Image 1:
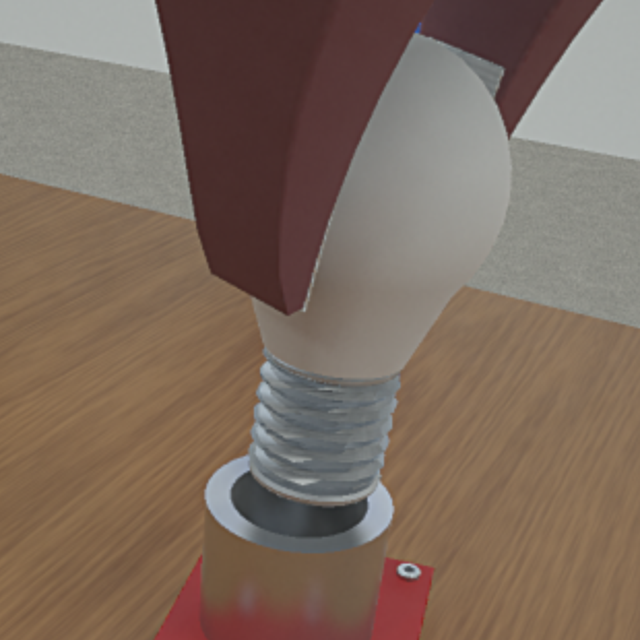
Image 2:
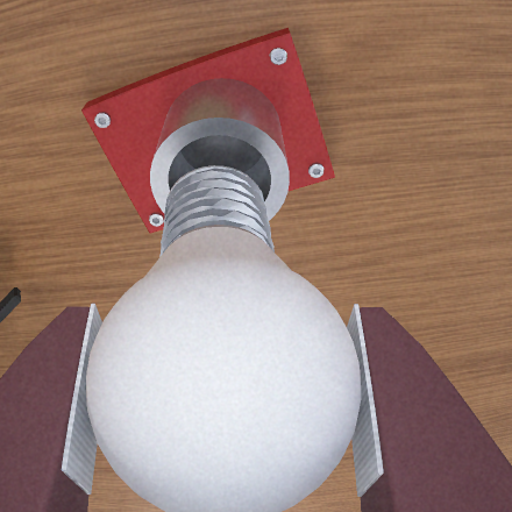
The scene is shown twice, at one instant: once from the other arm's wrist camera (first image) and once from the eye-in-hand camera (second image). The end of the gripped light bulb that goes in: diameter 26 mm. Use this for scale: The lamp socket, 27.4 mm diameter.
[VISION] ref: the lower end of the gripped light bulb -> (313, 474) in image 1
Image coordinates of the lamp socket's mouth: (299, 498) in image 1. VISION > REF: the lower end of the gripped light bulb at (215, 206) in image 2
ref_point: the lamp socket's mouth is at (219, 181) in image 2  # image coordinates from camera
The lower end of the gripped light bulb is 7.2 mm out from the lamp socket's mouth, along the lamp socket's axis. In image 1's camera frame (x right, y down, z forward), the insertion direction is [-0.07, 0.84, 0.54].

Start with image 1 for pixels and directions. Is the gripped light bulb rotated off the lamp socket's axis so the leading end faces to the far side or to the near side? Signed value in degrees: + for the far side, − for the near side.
-2
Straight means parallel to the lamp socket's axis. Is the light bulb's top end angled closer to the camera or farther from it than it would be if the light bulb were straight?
It's angled farther from the camera.
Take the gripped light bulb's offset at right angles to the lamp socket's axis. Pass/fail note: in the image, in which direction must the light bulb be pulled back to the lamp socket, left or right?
Left
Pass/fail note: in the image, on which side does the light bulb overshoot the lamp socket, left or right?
Right
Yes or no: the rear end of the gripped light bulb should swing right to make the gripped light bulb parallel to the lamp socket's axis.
No
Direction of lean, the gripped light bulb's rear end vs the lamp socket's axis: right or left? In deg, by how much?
Right, 3°
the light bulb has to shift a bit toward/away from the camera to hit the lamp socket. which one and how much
away, 2 mm
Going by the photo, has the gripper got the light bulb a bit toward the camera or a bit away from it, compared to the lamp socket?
A bit toward the camera, 2 mm.
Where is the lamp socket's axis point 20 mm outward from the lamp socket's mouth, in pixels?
(309, 408)
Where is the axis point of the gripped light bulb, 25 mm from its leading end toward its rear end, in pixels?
(333, 353)
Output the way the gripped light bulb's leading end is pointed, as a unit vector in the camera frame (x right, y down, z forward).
[-0.12, 0.85, 0.51]
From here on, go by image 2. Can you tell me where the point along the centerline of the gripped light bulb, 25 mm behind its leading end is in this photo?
(217, 271)
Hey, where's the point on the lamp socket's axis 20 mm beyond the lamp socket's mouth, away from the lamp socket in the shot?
(217, 225)
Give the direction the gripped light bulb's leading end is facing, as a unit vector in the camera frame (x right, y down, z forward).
[-0.06, -0.63, 0.78]
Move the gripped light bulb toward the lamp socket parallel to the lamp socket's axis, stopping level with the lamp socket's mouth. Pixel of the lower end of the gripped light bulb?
(216, 191)
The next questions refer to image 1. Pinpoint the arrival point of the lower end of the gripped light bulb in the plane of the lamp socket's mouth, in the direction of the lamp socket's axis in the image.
(309, 505)
